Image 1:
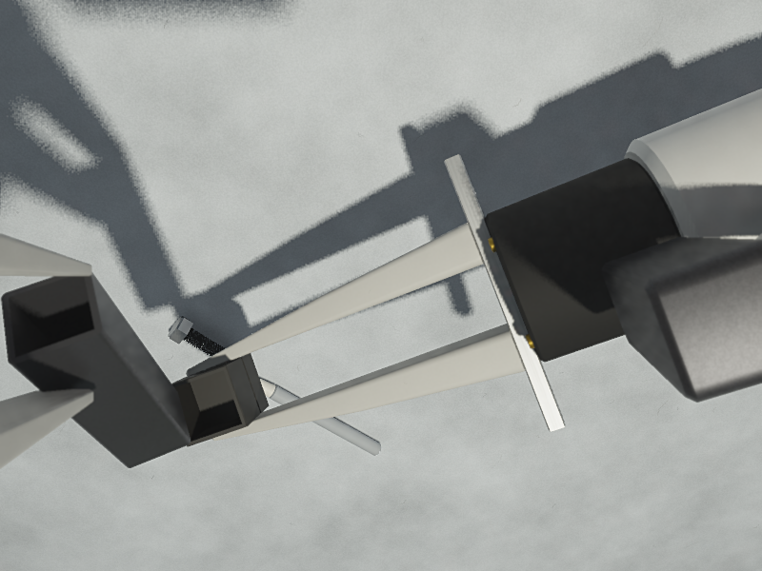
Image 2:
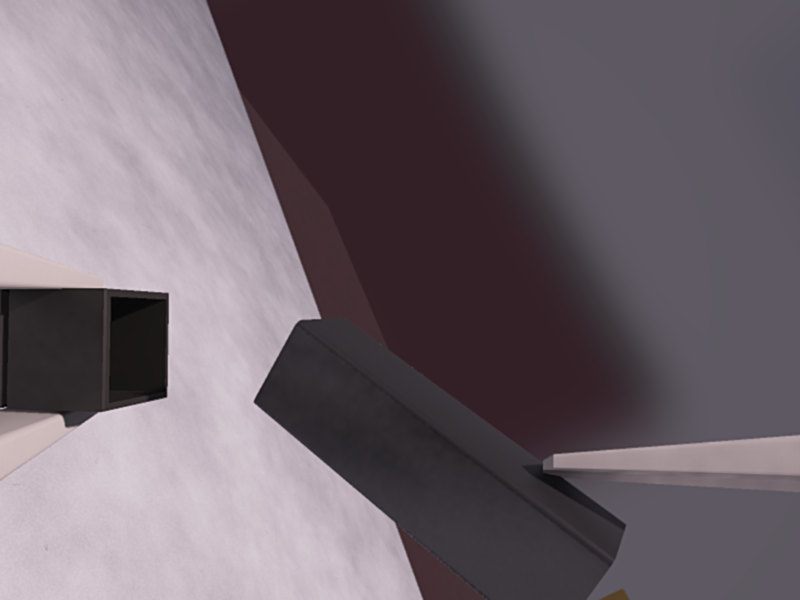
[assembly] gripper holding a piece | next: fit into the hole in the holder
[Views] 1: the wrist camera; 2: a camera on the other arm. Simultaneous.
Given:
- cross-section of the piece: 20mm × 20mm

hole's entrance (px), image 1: (206, 406)
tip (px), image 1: (152, 427)
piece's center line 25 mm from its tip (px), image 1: (123, 394)
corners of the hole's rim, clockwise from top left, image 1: (170, 388), (223, 370), (242, 424), (189, 442)
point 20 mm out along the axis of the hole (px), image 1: (187, 418)
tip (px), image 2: (301, 359)
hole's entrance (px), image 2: (139, 347)
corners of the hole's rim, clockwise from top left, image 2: (110, 296), (166, 299), (165, 391), (108, 403)
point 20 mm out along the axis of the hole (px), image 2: (230, 348)
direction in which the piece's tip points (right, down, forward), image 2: [-0.77, -0.54, 0.35]
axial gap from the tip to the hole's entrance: 33 mm
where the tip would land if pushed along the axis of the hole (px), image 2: (155, 356)
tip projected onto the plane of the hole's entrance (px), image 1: (188, 406)
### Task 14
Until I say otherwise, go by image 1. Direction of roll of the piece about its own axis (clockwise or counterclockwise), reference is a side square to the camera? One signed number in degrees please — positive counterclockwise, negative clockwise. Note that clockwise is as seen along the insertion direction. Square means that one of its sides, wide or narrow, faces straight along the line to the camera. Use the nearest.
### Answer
-23
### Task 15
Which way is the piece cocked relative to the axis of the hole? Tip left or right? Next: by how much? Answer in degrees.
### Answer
0°
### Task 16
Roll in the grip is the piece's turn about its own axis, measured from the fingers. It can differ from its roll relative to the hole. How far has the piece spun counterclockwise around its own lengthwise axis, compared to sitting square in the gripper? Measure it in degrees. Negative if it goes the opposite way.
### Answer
+24
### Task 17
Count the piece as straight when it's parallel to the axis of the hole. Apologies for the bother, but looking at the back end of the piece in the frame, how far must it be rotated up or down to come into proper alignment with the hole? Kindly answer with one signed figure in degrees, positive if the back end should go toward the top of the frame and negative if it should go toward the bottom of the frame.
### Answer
-35°
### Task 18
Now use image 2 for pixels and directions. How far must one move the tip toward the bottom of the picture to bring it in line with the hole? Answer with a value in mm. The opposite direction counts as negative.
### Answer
-2
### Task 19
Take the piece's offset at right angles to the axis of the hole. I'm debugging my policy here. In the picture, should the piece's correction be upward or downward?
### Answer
Upward
